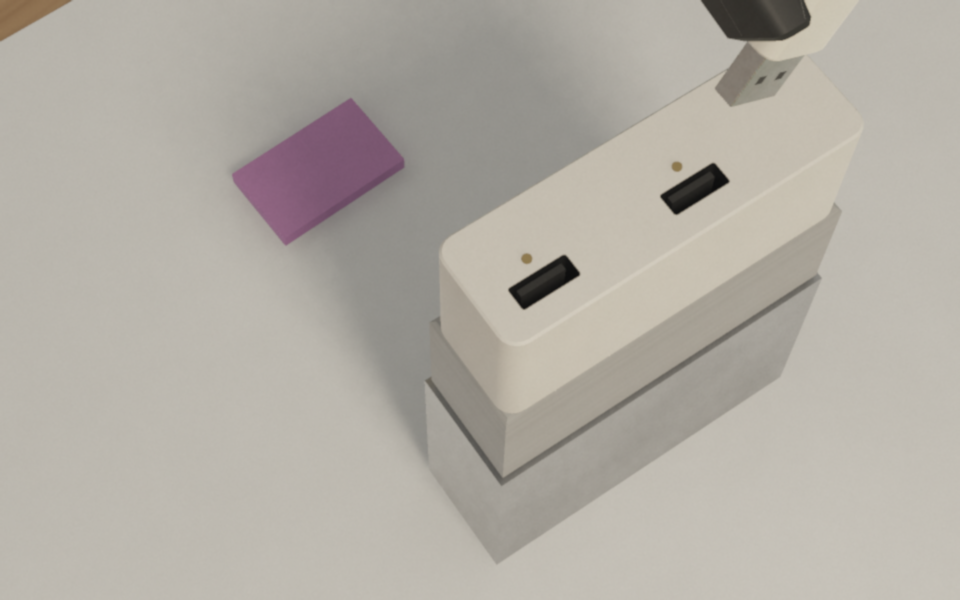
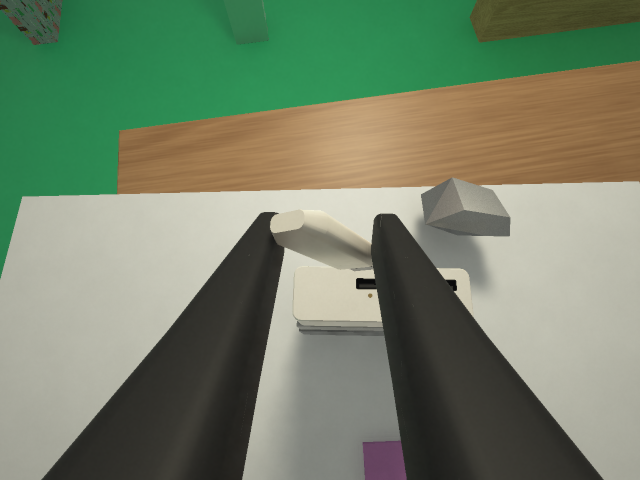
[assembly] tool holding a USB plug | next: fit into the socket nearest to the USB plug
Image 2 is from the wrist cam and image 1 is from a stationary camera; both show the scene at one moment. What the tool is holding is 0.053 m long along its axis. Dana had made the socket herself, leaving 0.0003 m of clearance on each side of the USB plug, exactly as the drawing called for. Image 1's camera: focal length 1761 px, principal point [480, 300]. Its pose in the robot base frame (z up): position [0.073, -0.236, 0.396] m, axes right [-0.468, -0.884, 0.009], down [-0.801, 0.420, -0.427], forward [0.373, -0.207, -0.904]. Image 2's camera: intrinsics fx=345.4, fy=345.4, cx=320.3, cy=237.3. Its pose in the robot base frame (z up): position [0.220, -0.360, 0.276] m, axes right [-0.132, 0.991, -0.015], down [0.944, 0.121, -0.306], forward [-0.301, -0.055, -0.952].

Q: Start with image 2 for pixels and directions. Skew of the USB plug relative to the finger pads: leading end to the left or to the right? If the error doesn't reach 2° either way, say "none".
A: Right
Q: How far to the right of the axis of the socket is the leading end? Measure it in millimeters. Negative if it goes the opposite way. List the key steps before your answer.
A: Leading end at [368, 264], socket at [369, 283]
Gap along the axis ≈ 31.0 mm
Pushed straight in, it lands at [360, 279]
Its miss has a component of 9.0 px to the left
Scale that way ≈ 2.18 px/mm
Offset = 9.0 / 2.18 = 4.1 mm
Answer: -4.1
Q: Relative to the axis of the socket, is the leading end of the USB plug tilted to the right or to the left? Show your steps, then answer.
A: Leading end at [368, 264]
50 mm back along its center line: [292, 224]
If it were straight, that would be at [392, 215]
The difference has a component of 99.1 px to the left
At about 4.04 px/mm, that's 99.1 / 4.04 = 24.5 mm
Its top leans asin(24.5 / 50) = 29° that way, so its leading end points to the right
Answer: Right
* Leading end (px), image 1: [744, 92]
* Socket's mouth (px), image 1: [694, 188]
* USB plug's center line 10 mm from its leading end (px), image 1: [775, 49]
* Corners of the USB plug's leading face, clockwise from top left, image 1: [712, 88], [758, 77], [774, 96], [730, 108]
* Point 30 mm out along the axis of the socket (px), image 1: [716, 100]
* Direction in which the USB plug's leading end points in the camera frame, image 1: [-0.41, 0.63, 0.66]
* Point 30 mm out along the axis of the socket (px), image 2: [379, 269]
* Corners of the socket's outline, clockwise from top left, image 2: [356, 278], [383, 278], [383, 289], [356, 289]
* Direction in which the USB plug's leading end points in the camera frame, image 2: [0.50, 0.27, 0.82]
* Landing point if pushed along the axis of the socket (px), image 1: [719, 184]
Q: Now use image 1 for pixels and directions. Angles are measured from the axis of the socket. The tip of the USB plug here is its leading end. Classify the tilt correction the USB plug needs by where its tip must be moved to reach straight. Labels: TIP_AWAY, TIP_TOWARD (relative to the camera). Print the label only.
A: TIP_AWAY
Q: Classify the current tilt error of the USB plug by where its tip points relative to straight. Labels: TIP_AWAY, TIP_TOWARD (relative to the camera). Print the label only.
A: TIP_TOWARD
